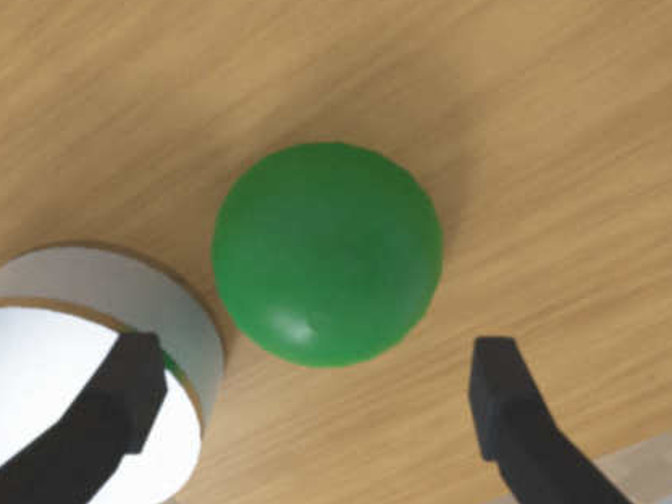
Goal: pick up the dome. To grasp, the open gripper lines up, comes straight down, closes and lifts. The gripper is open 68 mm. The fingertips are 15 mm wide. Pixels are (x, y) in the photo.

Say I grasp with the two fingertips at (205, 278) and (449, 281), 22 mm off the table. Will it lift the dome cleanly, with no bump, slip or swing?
No
